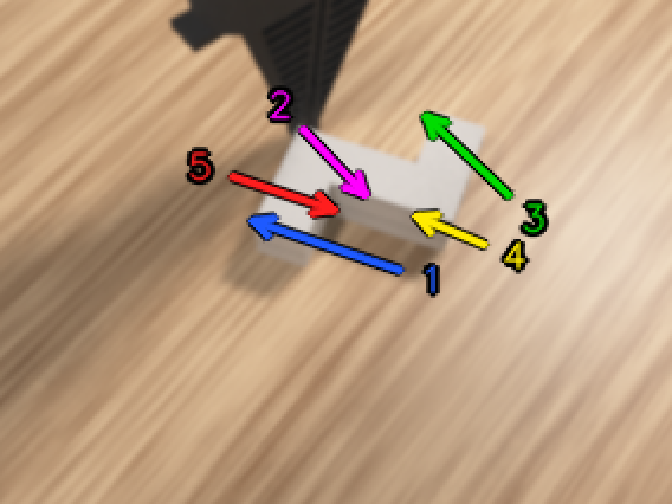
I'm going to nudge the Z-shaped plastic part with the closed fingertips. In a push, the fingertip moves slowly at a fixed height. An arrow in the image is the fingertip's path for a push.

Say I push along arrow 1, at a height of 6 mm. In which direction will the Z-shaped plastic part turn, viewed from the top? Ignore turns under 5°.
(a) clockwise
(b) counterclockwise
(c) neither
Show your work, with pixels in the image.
The push goes from (399, 270) to (253, 221).
In the image, it goes mostly left.
The center of mass is at (371, 189). Projected to the push's height, it's at (371, 197).
The push's line passes below the center of mass.
Pushing left, below the center of mass, turns it clockwise.
Answer: a
